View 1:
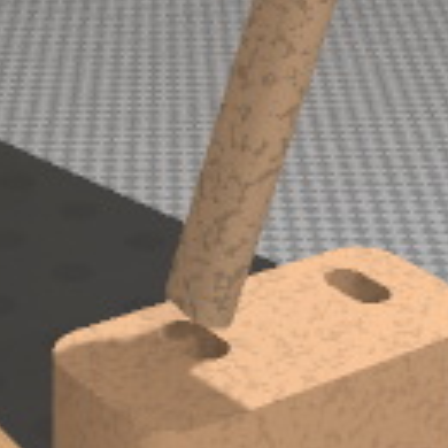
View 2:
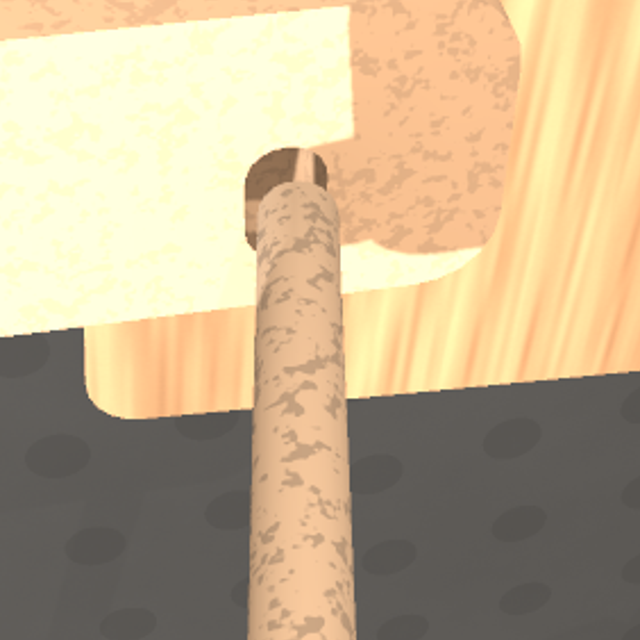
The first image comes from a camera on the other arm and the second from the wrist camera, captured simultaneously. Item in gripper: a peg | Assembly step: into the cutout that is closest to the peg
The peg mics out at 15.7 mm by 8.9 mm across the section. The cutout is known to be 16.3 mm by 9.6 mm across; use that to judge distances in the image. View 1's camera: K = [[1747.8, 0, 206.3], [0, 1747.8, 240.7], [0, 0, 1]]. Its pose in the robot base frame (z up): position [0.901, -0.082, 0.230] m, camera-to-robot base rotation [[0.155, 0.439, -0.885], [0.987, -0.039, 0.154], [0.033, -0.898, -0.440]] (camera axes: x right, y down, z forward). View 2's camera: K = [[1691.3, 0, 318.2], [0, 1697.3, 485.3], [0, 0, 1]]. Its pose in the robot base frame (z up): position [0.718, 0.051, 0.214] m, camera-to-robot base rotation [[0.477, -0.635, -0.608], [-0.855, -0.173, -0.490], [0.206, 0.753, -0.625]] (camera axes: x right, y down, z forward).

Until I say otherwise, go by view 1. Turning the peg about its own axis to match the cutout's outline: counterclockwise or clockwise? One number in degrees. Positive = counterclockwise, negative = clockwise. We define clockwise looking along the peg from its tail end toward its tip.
-0.6

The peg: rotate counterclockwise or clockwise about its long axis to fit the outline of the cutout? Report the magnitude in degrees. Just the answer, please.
Clockwise, 0.6°

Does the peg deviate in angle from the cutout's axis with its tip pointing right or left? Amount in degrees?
Left, 13.7°

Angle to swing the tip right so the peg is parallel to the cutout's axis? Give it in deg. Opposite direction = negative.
13.7
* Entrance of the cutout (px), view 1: (194, 340)
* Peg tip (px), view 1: (198, 307)
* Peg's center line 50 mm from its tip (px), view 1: (274, 61)
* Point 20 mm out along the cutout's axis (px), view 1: (197, 244)
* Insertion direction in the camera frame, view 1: [-0.03, 0.90, 0.44]
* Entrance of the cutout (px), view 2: (285, 204)
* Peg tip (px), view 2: (298, 242)
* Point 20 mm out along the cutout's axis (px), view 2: (322, 326)
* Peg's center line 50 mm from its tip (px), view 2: (301, 560)
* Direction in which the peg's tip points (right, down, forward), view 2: [-0.01, -0.67, 0.74]
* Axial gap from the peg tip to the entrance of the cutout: 0.007 m
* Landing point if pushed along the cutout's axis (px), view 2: (285, 198)
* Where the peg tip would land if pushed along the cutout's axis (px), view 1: (196, 341)
